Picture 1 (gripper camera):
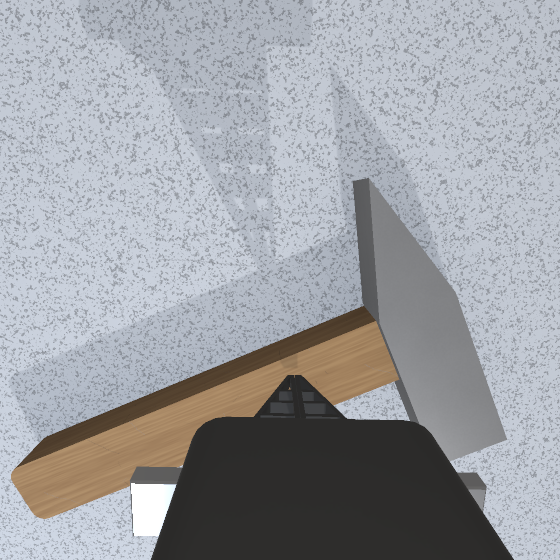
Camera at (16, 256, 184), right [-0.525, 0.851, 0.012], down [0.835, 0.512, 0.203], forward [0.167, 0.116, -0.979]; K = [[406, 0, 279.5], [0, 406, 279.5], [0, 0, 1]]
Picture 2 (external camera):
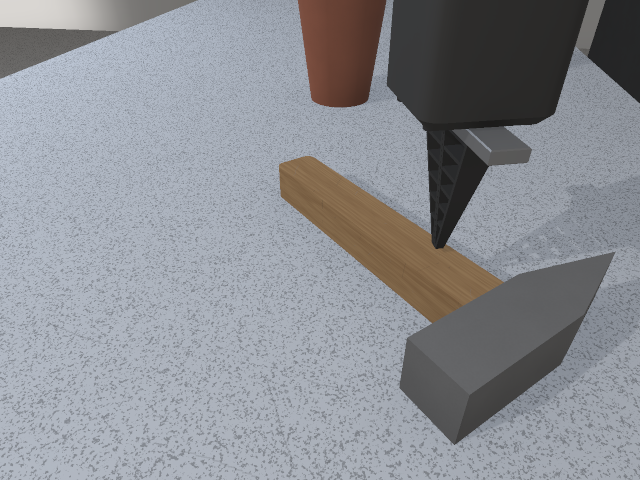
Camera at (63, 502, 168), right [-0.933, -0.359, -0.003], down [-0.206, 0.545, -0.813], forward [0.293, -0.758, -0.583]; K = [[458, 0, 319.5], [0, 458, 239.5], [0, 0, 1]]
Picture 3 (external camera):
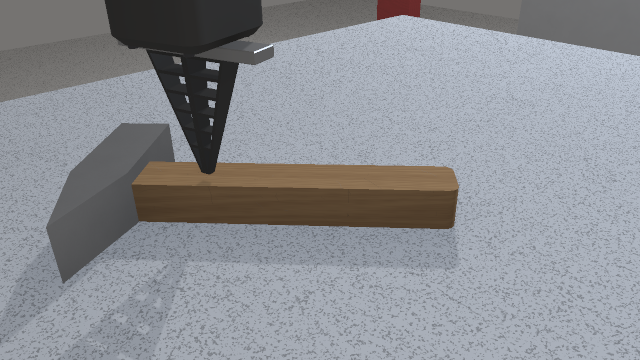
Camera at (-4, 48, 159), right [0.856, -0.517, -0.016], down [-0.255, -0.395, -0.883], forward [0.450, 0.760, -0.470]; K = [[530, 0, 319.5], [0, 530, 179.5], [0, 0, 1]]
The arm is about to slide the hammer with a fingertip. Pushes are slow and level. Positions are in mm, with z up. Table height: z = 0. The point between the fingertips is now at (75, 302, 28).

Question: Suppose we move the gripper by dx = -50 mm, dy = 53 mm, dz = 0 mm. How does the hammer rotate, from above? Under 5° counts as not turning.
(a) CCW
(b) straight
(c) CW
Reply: b

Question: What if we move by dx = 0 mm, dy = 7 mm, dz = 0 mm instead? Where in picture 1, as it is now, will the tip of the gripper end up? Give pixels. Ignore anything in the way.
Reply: (309, 388)

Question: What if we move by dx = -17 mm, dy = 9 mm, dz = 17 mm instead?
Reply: (342, 375)
